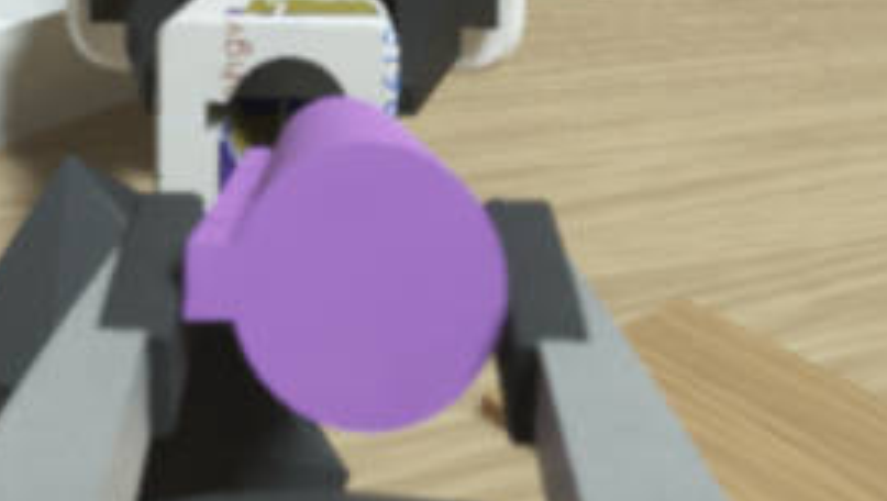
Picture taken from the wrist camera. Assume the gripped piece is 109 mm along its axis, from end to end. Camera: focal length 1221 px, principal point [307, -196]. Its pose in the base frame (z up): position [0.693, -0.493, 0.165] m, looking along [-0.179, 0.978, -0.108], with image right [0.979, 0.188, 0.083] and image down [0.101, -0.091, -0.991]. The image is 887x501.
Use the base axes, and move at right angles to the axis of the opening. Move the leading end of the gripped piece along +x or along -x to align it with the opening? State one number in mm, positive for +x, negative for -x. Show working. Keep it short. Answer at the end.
Move right ≈ -10.9 mm, along [0.98, 0.17, 0.09]
Move down in the image ≈ -2.8 mm, along [0.11, -0.15, -0.98]
x: -10.9 × 0.98 + -2.8 × 0.11 = -11.0 mm
Answer: -11.0
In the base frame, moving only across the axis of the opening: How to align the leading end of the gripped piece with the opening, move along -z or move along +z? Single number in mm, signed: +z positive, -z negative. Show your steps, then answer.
Move right ≈ -10.9 mm, along [0.98, 0.17, 0.09]
Move down in the image ≈ -2.8 mm, along [0.11, -0.15, -0.98]
z: -10.9 × 0.09 + -2.8 × -0.98 = 1.8 mm
Answer: 1.8
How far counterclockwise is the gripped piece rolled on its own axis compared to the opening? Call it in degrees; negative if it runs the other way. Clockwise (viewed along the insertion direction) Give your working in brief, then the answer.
Across its tip, its midline runs from [260, 168] to [424, 170]
Matched to the opening, that would run from [260, 168] to [424, 170]
So it's rolled about 0°
Answer: 0
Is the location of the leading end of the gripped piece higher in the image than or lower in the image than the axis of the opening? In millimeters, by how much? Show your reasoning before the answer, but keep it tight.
Tip at [342, 169], opening at [288, 120]
Gap along the axis ≈ 30.0 mm
Pushed straight in, it lands at [341, 134]
Its miss has a component of 13.9 px down in the image
Scale that way ≈ 4.94 px/mm
Offset = 13.9 / 4.94 = 2.8 mm
Answer: Lower, 2.8 mm
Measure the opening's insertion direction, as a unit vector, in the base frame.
[-0.15, 0.97, -0.17]
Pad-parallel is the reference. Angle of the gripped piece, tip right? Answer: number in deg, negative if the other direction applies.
-1
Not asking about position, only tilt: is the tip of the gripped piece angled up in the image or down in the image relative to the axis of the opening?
Down
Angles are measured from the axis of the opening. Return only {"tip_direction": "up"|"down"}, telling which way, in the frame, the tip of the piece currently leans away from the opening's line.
{"tip_direction": "down"}
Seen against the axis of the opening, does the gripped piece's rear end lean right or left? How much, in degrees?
Right, 1 deg
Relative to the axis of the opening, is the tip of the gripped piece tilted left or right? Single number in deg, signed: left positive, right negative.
1
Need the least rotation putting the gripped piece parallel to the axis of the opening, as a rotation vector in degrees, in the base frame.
[8, 1, 0]
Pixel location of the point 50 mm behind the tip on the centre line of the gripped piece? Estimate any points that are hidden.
[350, 204]
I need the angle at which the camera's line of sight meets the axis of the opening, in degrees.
11 deg
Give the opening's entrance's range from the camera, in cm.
25.9 cm
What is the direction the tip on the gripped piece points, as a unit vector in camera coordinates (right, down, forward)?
[0.01, 0.20, 0.98]
